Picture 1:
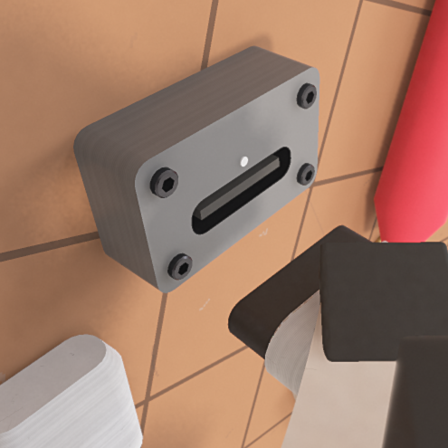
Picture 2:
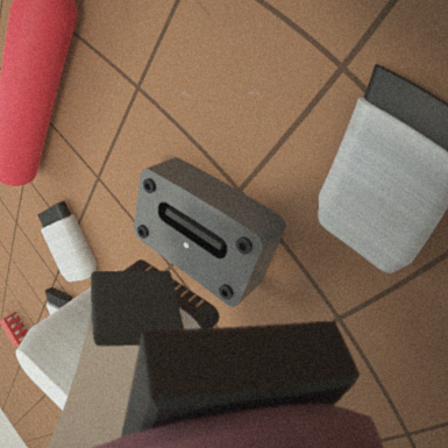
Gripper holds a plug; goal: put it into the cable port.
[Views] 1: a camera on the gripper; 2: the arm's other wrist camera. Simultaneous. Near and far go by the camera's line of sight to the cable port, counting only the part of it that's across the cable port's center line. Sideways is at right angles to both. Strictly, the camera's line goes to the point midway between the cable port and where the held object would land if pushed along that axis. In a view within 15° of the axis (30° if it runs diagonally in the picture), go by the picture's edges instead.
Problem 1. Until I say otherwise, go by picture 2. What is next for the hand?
Swing the plug's back end 4 degrees up in the image and 2 degrees away from the camera, pivoting on its leading end. Shift the plug 13.3 mm up in the image and 6.5 mm away from the camera. Then slide it straight in.
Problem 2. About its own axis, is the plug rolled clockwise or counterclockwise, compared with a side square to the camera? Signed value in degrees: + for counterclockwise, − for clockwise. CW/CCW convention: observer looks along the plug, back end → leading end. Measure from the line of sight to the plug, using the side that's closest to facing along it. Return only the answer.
25
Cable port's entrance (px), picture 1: [245, 188]
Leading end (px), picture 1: [291, 276]
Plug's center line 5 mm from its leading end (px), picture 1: [312, 290]
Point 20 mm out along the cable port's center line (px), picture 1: [320, 227]
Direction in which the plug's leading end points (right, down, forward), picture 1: [-0.74, -0.46, 0.48]
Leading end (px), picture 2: [175, 291]
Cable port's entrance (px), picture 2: [190, 229]
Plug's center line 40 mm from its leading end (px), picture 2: [69, 378]
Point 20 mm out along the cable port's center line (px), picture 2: [150, 253]
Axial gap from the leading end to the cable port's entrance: 24.6 mm
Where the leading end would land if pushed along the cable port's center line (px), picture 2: [224, 255]
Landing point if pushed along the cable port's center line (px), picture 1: [192, 219]
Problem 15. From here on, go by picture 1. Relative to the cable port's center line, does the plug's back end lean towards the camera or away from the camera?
Towards
